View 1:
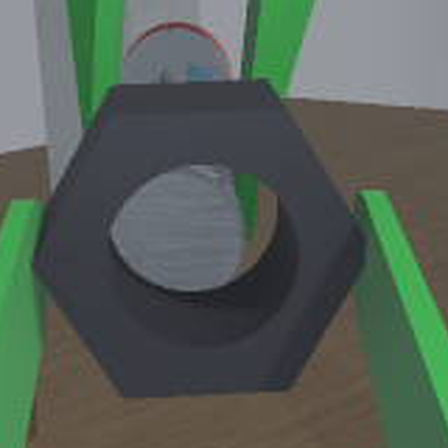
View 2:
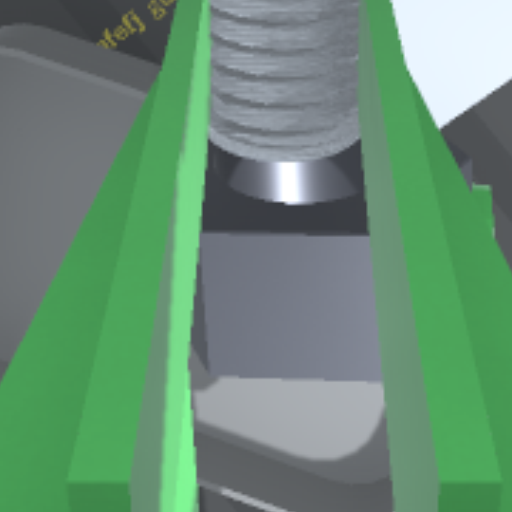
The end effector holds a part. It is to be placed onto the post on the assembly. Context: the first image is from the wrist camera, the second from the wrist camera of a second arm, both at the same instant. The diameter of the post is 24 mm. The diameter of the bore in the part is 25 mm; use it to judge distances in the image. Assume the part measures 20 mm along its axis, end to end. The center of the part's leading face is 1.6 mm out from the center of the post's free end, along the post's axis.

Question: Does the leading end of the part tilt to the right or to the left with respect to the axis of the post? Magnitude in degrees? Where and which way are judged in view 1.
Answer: 4° left
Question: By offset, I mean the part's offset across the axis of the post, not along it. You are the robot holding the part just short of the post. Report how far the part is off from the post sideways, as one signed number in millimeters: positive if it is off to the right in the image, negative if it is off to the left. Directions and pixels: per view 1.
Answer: +3.4 mm
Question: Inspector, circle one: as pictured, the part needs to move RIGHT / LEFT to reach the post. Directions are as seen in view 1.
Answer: Left
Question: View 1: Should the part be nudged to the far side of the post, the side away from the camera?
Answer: Yes
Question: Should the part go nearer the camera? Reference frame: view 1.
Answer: No
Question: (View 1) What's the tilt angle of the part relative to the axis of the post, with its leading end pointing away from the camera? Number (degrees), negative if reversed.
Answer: 0
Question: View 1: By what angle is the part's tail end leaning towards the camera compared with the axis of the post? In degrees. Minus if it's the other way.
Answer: 0
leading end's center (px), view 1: (192,210)
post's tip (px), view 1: (168,243)
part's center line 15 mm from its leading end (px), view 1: (200,244)
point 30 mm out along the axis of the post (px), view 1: (164,324)
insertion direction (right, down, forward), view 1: [0.02, -0.24, 0.97]
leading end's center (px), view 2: (305,154)
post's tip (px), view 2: (282,124)
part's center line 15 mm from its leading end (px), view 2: (310,253)
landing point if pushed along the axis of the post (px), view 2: (305,144)
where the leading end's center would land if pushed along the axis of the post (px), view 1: (192,207)
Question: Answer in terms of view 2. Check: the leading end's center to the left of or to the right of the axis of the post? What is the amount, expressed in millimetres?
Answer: 3.2 mm right
